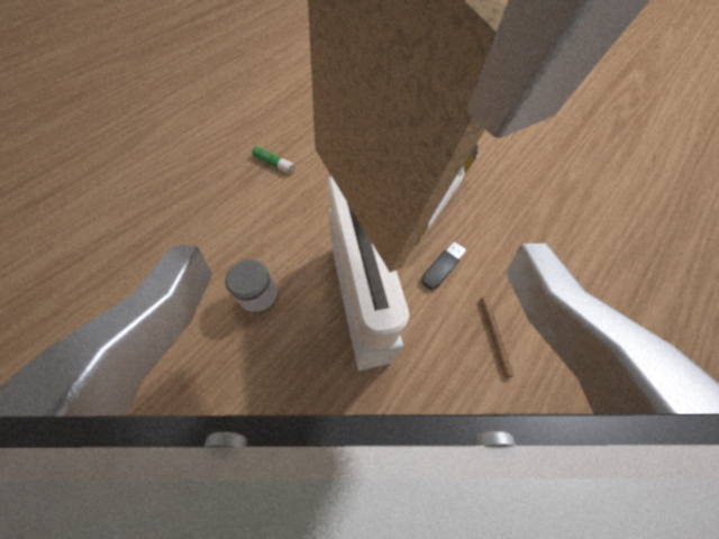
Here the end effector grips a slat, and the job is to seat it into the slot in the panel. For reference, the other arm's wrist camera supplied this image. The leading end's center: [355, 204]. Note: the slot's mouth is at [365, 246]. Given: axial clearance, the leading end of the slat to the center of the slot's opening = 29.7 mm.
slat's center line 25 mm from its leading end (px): [361, 163]
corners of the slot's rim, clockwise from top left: [345, 195], [357, 193], [389, 308], [374, 311]
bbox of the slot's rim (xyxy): [345, 193, 389, 311]
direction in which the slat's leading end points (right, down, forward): [-0.10, 0.38, 0.92]
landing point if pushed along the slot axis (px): [354, 242]
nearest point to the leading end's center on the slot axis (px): [368, 209]
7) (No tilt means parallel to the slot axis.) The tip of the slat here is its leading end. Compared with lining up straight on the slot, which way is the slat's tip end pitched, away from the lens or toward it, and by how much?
Away from the lens, 5°
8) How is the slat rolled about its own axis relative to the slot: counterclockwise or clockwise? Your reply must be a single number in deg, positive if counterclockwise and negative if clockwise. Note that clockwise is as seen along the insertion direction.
16
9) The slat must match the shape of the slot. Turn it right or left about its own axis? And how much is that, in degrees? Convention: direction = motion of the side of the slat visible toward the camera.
16 degrees left
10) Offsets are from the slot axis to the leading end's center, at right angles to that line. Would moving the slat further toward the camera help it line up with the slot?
Yes
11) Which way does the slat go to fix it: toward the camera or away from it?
Toward the camera, 2.3 mm.
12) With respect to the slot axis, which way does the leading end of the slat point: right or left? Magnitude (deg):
4 degrees left
